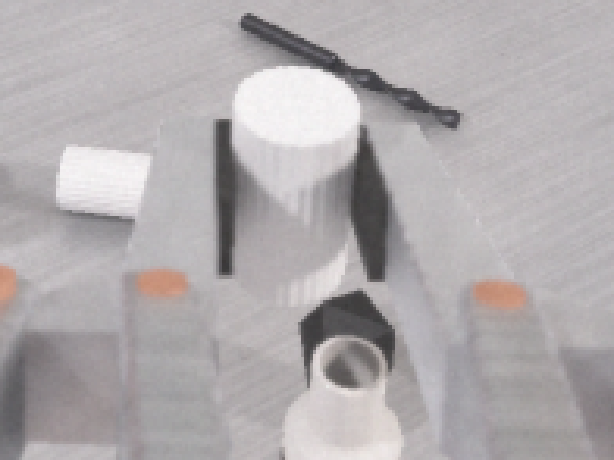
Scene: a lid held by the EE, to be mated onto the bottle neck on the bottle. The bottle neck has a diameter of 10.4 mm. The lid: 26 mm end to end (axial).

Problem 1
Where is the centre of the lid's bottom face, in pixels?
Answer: (286, 261)

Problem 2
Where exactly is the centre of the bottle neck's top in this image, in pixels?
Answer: (349, 364)

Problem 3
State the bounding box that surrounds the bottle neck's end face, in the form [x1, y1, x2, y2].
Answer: [312, 335, 387, 394]

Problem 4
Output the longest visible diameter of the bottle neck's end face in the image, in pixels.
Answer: 76

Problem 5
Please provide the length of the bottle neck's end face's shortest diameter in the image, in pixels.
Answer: 58

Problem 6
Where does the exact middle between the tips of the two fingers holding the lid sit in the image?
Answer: (288, 158)

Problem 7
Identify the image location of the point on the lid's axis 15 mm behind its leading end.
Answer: (292, 174)

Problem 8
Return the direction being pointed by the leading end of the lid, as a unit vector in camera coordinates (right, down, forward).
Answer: [0.00, 0.86, 0.51]

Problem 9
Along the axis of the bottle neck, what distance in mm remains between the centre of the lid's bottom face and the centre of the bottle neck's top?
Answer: 20.2 mm

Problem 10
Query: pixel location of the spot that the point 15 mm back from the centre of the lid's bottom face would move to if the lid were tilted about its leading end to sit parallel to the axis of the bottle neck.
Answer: (292, 174)

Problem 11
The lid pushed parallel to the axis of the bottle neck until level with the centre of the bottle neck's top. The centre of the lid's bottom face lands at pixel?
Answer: (278, 366)

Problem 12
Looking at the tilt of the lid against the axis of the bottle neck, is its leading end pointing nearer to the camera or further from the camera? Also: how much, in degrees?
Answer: 0.0°

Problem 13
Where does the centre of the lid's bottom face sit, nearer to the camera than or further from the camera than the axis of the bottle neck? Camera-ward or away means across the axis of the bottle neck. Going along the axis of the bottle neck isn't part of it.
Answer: nearer

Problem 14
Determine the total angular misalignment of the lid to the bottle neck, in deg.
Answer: 0.0
